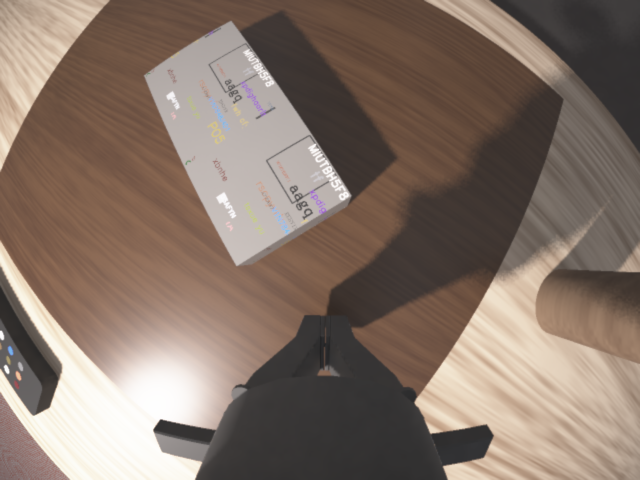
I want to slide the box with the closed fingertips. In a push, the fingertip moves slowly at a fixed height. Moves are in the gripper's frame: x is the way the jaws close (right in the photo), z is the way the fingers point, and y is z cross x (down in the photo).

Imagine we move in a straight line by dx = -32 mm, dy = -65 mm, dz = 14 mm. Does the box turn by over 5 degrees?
No.
